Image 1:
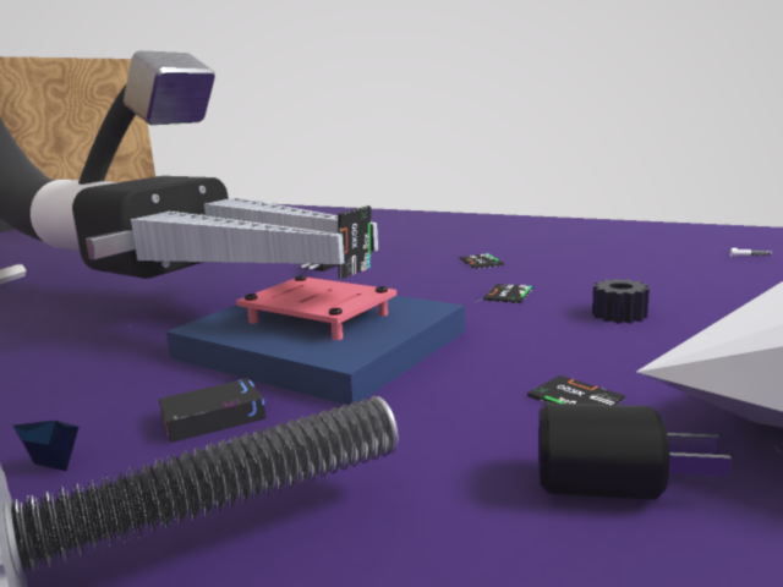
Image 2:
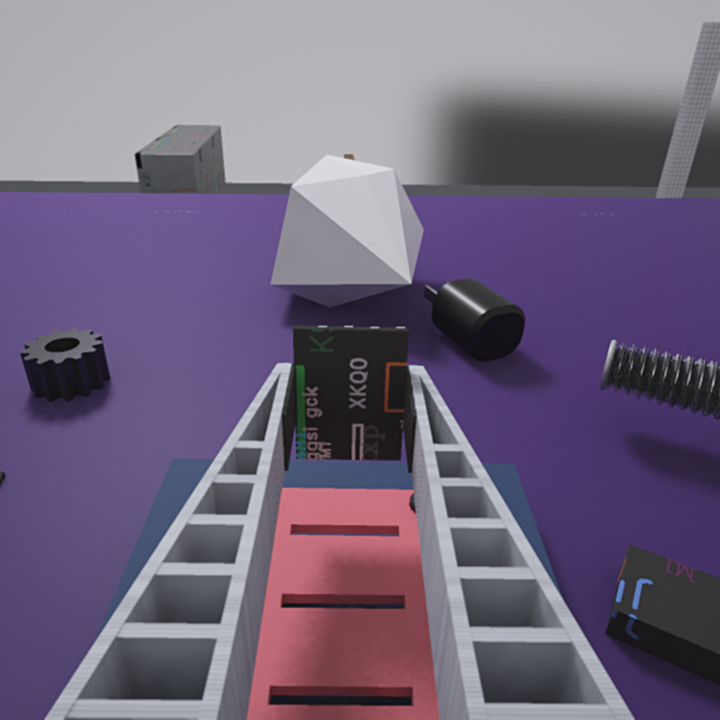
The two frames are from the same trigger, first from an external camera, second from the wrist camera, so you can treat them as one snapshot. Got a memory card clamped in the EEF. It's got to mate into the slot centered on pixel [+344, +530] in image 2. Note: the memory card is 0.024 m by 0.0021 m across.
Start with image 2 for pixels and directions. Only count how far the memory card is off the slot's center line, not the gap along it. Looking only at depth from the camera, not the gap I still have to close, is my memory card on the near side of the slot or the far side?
It's on the far side.
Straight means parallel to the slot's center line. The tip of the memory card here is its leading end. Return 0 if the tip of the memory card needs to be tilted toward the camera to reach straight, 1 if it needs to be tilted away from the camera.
1
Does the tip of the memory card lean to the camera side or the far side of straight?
It leans to the camera side, by 5°.
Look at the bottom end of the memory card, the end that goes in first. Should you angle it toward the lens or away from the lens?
away
